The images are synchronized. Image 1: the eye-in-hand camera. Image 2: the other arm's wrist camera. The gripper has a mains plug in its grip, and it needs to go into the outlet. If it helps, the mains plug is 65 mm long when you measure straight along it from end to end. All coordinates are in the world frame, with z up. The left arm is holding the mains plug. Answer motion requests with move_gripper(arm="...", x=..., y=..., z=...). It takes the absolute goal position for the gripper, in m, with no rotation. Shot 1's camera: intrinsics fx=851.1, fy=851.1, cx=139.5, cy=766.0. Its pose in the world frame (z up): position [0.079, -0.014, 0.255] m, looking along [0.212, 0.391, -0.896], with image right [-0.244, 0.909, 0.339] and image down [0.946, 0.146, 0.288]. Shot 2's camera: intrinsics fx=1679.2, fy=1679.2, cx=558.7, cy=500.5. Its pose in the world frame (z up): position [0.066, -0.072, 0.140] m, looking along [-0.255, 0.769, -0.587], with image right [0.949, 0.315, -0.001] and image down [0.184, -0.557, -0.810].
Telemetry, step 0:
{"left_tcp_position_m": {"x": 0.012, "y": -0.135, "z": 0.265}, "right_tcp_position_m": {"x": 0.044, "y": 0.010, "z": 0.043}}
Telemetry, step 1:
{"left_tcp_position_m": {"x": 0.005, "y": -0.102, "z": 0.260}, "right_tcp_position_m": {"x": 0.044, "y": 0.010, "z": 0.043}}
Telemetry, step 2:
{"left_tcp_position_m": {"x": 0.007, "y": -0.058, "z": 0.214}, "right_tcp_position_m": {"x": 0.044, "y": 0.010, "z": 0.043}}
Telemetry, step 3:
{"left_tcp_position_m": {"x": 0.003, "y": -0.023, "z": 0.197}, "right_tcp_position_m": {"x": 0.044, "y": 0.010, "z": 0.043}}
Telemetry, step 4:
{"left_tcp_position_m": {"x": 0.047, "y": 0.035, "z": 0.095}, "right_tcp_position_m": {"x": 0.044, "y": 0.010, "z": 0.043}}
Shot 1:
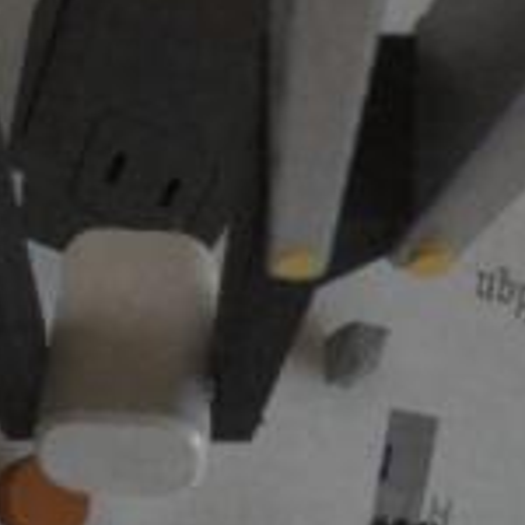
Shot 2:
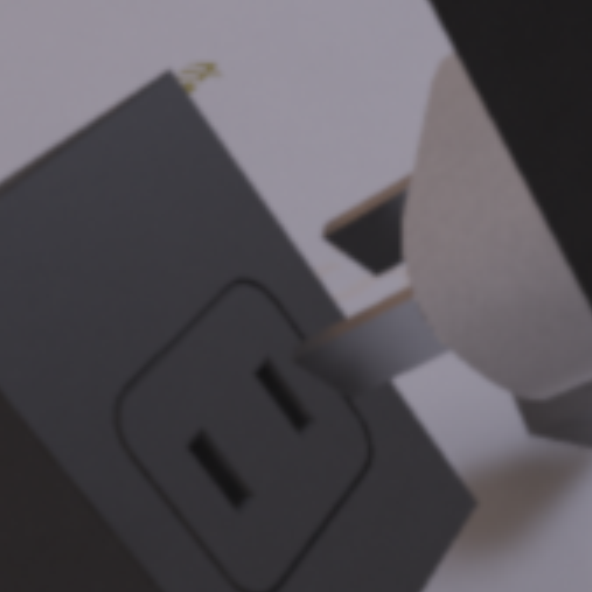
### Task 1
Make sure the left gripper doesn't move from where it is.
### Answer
move_gripper(arm="left", x=0.047, y=0.035, z=0.095)
